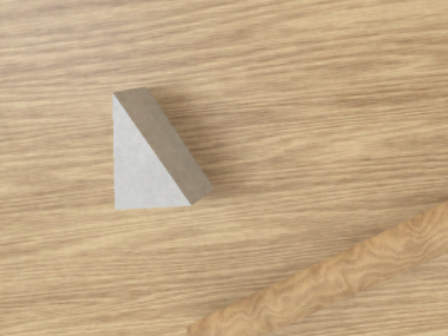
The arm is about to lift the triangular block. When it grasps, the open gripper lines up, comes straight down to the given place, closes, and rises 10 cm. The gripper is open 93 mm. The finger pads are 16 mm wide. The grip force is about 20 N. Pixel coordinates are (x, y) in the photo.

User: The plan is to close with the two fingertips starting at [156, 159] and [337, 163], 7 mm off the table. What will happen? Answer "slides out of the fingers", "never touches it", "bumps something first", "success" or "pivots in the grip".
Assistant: bumps something first
